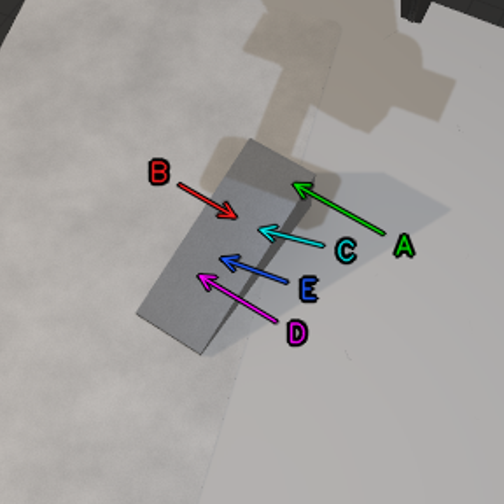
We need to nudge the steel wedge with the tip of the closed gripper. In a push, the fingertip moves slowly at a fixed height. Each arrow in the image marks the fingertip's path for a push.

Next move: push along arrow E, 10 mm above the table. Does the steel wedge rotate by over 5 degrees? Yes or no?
Yes
